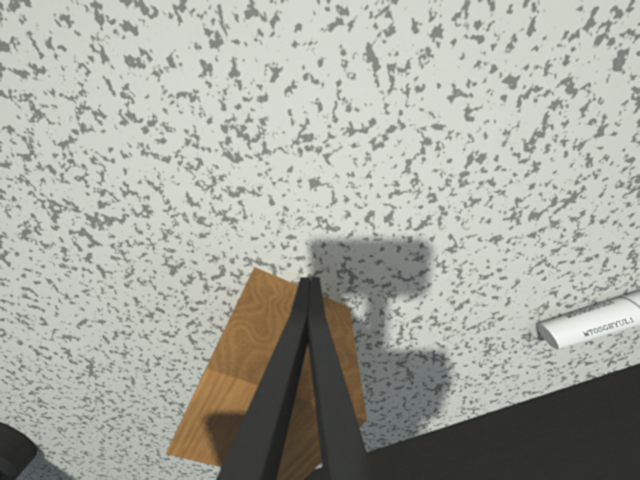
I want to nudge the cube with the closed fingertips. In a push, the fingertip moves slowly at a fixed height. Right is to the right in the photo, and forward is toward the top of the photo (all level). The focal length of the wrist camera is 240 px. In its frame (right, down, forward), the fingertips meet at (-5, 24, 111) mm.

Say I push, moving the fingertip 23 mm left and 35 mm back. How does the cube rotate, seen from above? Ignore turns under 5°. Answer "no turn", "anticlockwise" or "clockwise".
anticlockwise

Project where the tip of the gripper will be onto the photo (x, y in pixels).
(266, 345)

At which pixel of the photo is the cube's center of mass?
(273, 367)

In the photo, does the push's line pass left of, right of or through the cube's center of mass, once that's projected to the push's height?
Left of it

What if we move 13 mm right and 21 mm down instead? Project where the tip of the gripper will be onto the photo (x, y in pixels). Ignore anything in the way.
(335, 266)
